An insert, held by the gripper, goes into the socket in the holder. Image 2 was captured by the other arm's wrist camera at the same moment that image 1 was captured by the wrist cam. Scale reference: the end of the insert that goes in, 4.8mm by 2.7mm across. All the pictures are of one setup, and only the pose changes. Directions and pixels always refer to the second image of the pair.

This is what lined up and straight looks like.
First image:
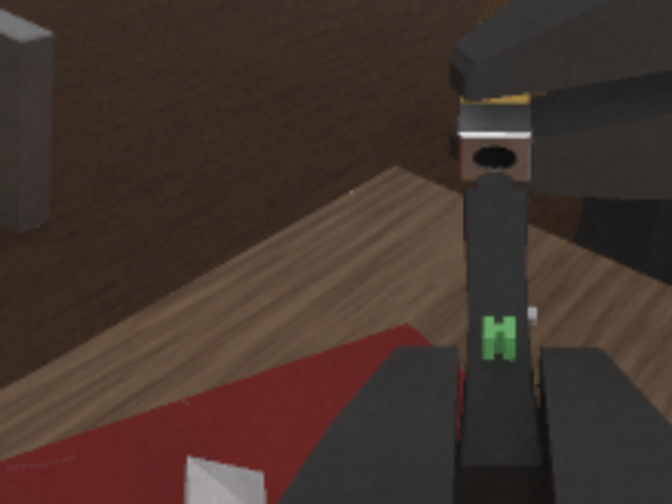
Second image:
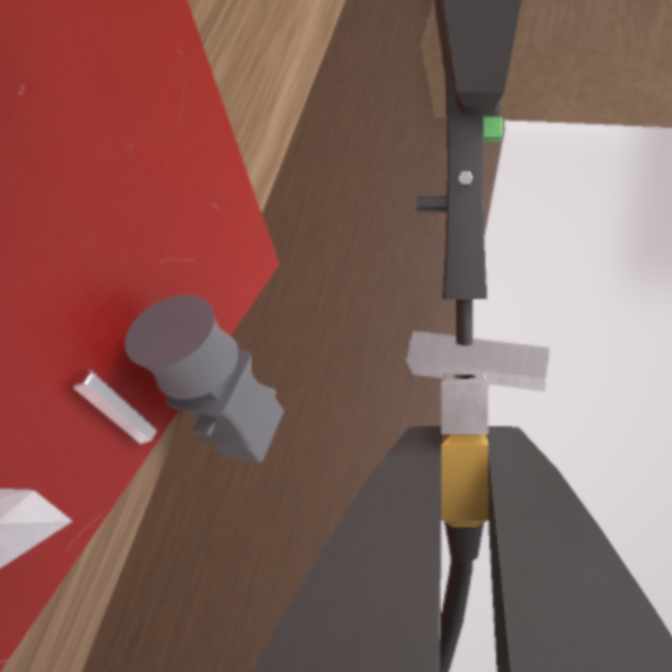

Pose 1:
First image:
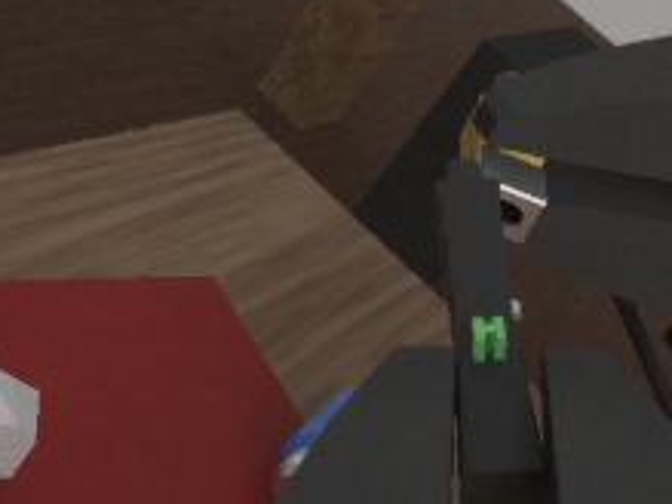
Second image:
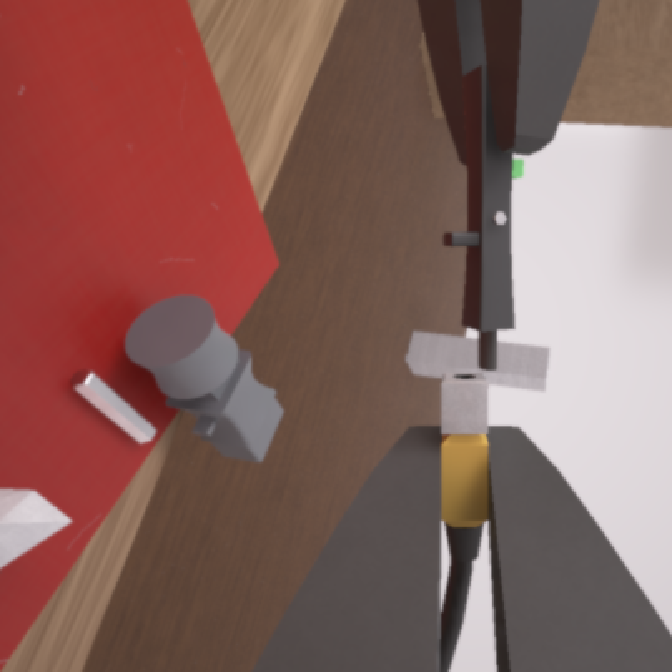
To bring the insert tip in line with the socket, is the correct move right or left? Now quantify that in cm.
left, 0.39 cm
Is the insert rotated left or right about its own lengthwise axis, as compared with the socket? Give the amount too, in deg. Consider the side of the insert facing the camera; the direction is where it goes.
right, 24°
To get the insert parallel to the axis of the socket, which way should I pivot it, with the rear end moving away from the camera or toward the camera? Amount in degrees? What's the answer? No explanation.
away, 6°
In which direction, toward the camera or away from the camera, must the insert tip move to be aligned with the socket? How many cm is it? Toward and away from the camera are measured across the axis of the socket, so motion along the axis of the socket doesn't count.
toward, 0.77 cm
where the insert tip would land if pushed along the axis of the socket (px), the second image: (487, 370)
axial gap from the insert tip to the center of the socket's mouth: 0.04 cm

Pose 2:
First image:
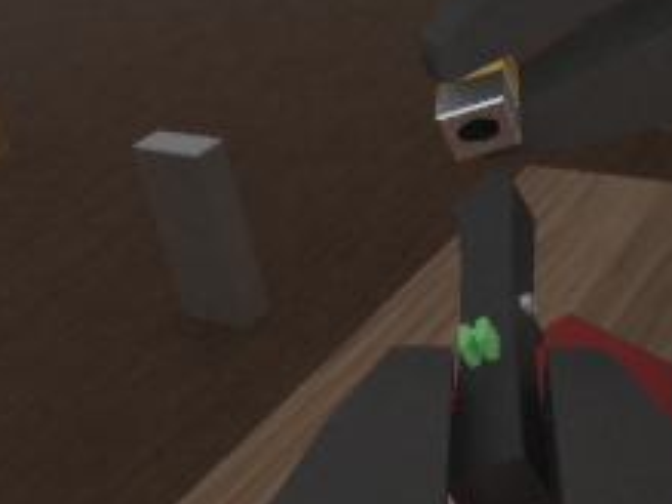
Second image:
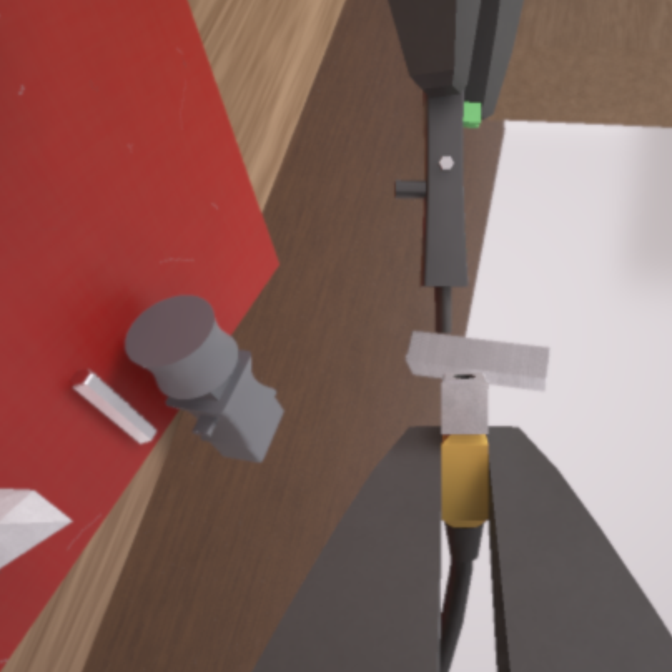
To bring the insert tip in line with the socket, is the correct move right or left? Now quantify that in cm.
right, 0.34 cm
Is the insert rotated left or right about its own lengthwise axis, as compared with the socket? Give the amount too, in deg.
right, 8°
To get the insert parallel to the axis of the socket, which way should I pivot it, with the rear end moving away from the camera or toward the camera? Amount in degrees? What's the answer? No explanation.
0°
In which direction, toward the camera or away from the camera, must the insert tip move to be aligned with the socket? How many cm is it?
away, 0.11 cm
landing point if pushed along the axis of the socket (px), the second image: (443, 377)
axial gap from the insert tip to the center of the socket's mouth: 0.72 cm

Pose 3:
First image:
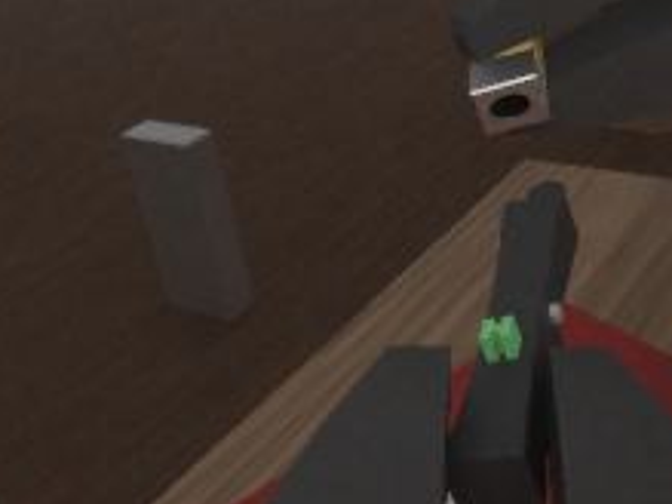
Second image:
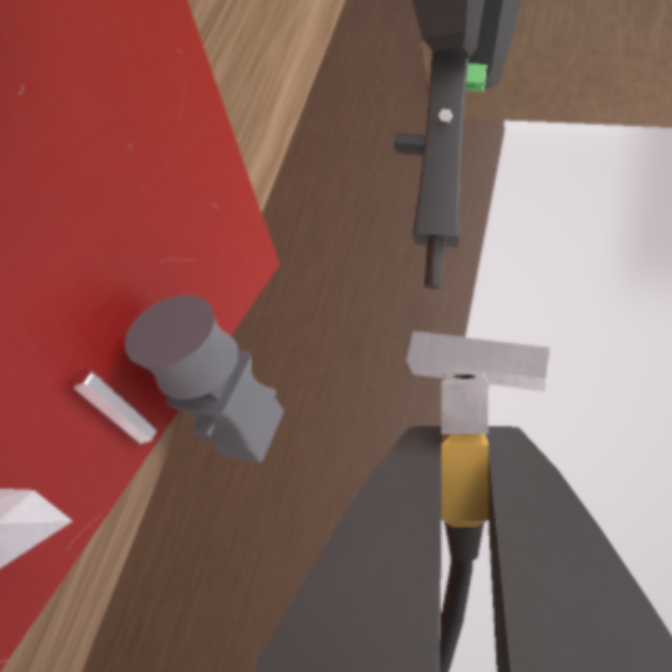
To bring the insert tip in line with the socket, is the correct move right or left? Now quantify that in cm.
right, 0.51 cm
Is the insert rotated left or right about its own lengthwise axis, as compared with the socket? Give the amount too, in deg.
right, 1°
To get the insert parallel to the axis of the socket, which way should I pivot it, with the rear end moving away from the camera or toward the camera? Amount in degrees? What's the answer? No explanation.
toward, 7°
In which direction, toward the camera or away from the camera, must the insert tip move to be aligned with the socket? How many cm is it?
away, 0.30 cm
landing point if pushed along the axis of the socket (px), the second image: (432, 379)
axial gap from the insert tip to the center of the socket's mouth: 1.45 cm

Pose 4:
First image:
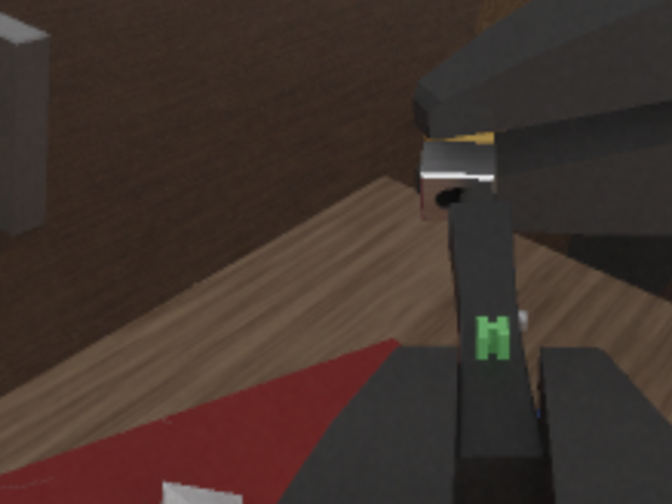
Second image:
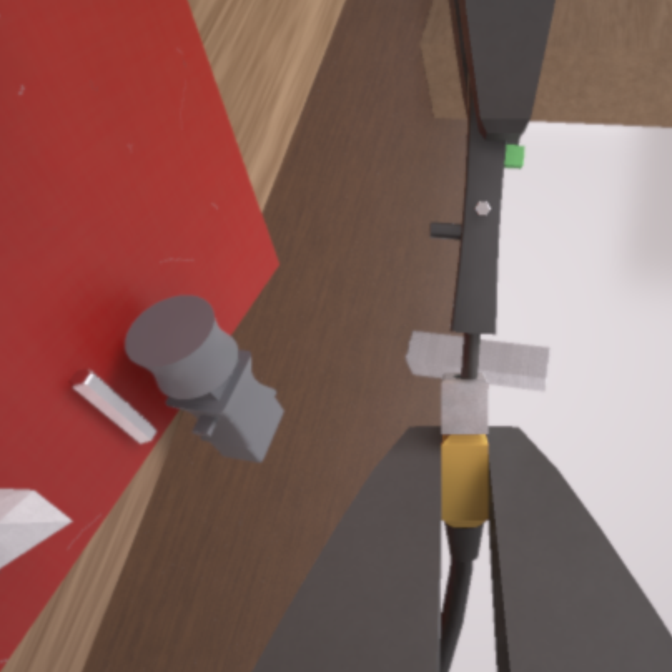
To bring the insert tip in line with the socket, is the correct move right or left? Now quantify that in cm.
left, 0.08 cm
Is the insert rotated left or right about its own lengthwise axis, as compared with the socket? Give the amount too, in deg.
0°
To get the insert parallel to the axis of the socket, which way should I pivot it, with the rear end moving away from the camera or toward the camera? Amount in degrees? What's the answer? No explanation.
away, 2°
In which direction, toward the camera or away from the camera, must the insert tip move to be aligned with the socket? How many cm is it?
away, 0.25 cm
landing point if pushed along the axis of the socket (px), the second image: (469, 378)
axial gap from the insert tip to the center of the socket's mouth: 0.03 cm

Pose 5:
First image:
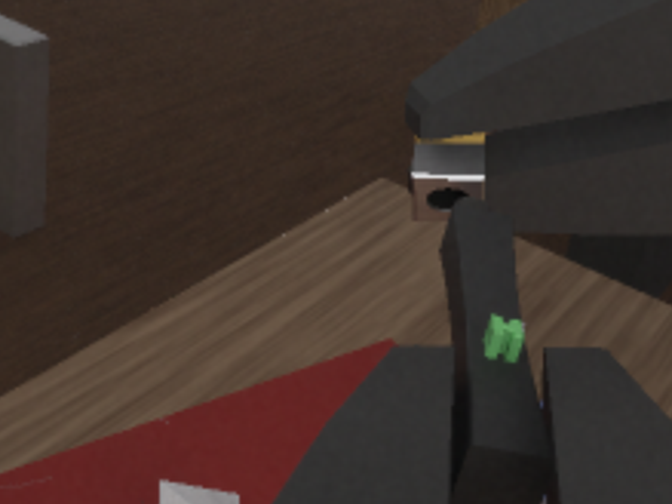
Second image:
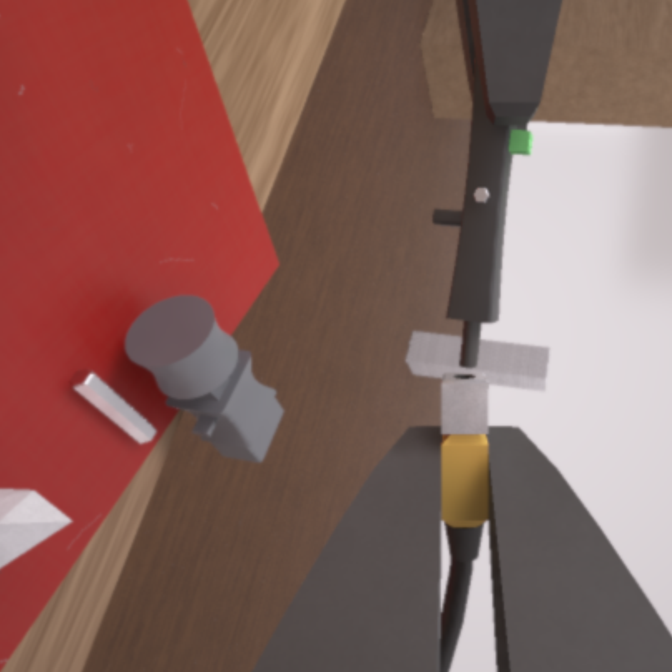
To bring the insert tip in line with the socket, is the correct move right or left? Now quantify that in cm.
left, 0.06 cm
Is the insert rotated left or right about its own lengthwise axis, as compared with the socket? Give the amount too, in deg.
left, 15°
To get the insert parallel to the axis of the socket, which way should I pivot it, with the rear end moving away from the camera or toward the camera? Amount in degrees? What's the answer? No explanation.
away, 3°
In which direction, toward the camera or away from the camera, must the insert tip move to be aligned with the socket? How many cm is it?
away, 0.31 cm
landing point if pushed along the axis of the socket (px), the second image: (468, 379)
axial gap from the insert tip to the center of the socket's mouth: 0.21 cm
